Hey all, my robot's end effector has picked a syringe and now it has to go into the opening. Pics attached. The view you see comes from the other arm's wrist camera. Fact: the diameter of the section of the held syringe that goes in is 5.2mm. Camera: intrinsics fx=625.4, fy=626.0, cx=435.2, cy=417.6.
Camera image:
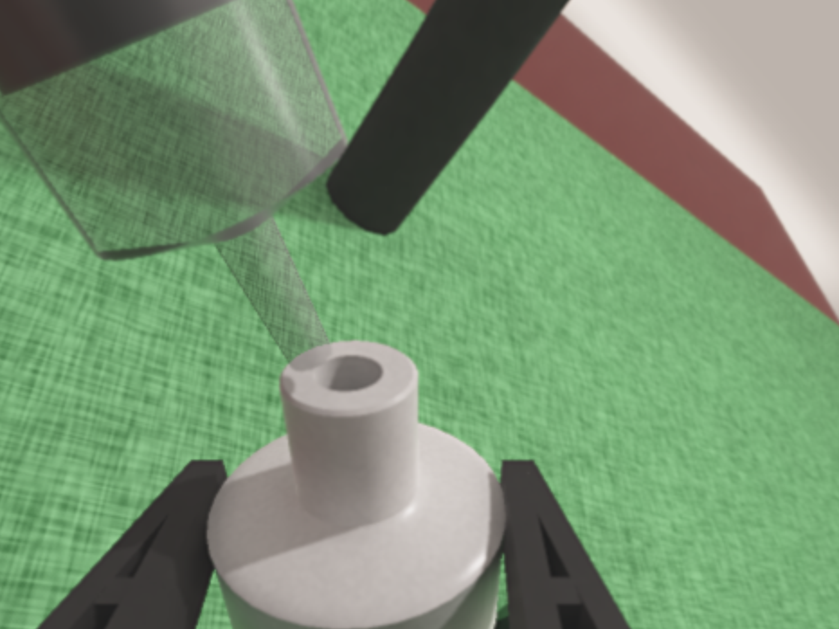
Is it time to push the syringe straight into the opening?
No. Tilt the syringe's tail end 19 degrees right, pivoting on its tip. Move the syringe 3.3 mm right and 1.2 mm farther from the camera. Then slide it straight in.
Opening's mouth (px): (348, 372)
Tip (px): (311, 357)
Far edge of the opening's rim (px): (346, 355)
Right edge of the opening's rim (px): (383, 369)
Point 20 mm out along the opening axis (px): (330, 156)
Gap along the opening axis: 2.7 mm
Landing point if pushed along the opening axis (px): (314, 382)
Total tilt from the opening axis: 19 degrees
